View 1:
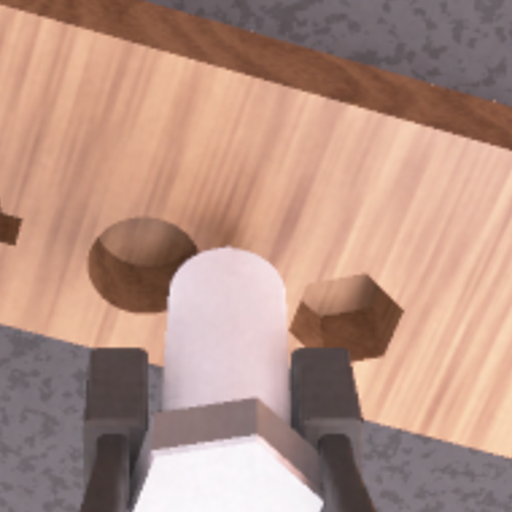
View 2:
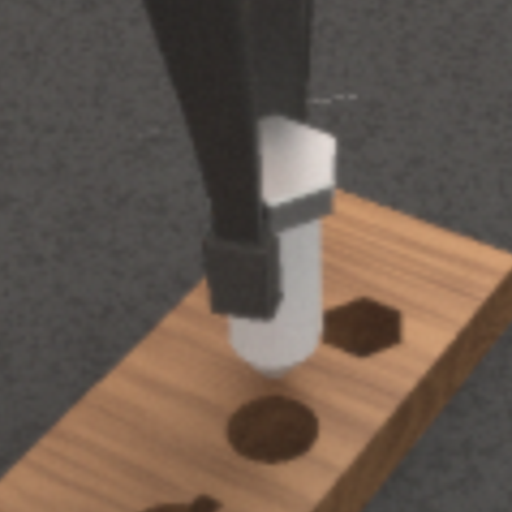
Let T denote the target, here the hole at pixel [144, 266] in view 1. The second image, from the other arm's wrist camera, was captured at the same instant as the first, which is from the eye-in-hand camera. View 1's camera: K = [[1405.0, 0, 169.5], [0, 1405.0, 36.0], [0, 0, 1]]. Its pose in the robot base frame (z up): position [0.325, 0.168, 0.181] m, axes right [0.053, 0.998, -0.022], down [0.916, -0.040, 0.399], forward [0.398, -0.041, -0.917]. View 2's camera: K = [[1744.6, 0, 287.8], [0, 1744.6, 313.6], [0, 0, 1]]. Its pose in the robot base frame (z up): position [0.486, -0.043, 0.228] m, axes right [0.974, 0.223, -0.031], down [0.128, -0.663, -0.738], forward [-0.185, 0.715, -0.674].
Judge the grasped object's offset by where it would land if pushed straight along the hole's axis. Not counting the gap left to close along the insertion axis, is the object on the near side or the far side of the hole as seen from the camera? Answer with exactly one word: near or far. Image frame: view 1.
near

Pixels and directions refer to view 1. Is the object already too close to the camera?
Yes

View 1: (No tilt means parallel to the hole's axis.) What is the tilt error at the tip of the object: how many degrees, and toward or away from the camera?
2° toward the camera
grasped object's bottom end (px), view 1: [227, 257]
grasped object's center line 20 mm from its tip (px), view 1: [226, 349]
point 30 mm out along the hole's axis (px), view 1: [134, 404]
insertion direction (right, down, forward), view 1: [0.02, -0.40, 0.92]
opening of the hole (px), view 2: [272, 429]
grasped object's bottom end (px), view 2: [275, 372]
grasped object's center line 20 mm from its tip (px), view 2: [273, 288]
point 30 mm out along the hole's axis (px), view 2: [265, 297]
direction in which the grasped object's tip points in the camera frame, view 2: [0.00, 0.72, 0.70]
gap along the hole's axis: 1.8 mm
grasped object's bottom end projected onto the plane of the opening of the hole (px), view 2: [275, 380]
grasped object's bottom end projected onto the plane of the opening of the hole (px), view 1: [227, 249]

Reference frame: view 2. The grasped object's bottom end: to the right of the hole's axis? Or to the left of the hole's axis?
right

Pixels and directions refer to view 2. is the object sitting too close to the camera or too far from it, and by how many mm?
too far from the camera, 11.8 mm
